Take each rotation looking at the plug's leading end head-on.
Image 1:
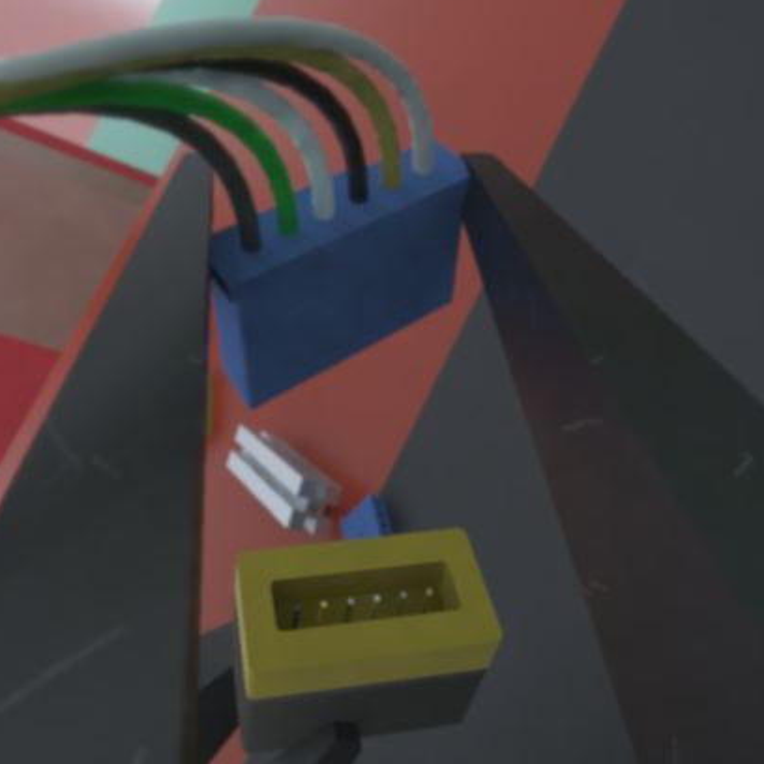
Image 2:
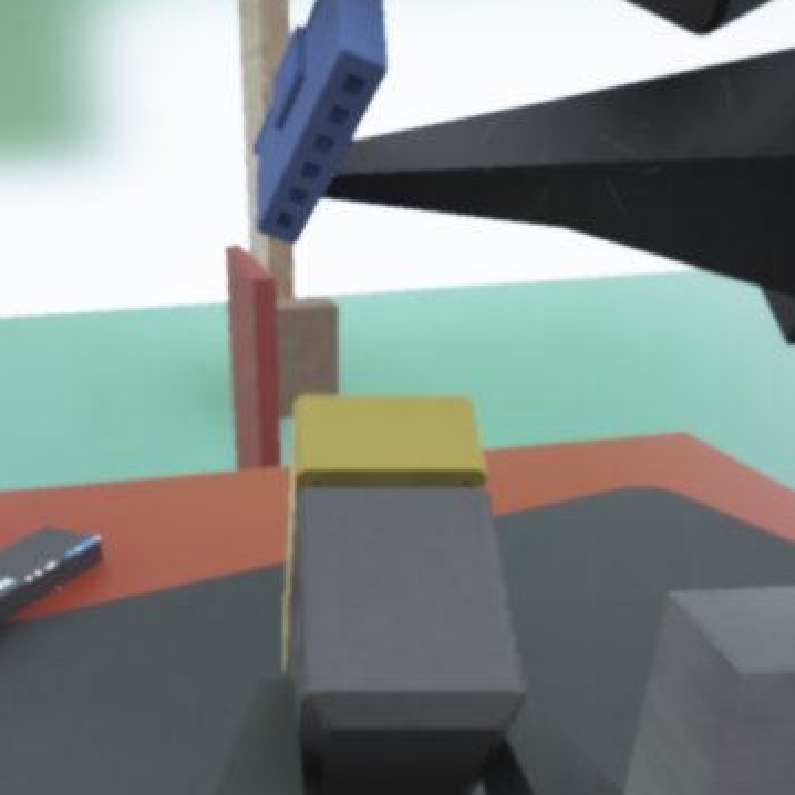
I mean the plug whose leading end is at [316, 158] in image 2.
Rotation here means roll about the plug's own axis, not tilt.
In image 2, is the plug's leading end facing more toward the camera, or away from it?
Toward

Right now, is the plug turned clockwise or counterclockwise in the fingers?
Clockwise
